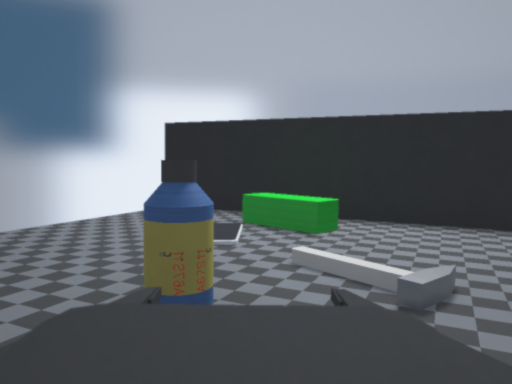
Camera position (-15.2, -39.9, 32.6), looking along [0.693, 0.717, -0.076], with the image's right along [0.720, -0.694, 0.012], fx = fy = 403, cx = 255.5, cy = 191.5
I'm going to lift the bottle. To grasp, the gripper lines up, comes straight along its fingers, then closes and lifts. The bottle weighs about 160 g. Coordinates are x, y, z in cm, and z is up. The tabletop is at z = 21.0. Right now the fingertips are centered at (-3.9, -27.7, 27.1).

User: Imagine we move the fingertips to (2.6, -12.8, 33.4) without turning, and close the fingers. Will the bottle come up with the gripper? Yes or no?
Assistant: No
